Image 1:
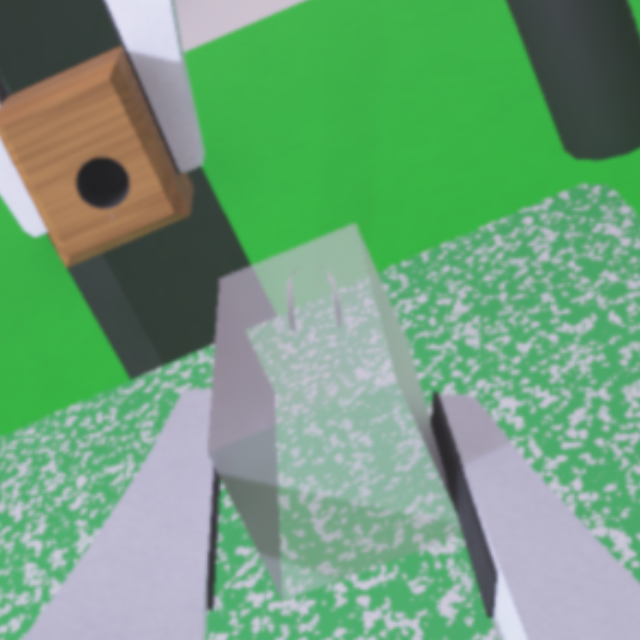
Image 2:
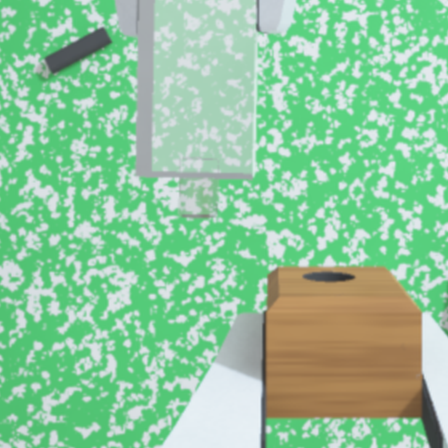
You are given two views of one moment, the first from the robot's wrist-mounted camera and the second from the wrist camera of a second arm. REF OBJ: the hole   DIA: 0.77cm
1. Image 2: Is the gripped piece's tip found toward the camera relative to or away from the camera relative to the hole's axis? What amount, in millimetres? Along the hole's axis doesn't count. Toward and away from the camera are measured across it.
away, 26 mm

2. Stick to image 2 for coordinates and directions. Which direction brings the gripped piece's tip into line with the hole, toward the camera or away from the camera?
toward

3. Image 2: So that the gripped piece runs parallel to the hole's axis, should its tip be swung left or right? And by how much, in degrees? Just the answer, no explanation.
right, 1 degree
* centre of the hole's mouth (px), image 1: (102, 183)
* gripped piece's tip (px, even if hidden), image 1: (311, 287)
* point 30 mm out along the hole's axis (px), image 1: (73, 254)
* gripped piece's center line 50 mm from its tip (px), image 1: (336, 486)
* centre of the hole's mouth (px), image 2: (328, 276)
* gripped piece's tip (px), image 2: (198, 216)
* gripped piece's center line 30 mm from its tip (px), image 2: (201, 51)
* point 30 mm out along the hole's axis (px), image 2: (329, 78)
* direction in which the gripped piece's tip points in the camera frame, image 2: [-0.02, 1.00, 0.04]
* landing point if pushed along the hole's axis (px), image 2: (198, 249)
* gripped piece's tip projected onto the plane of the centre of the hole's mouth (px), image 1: (308, 271)

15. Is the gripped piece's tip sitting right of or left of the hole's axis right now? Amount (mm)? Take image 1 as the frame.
right, 32 mm

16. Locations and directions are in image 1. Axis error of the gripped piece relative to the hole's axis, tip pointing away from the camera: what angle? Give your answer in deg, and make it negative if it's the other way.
-1
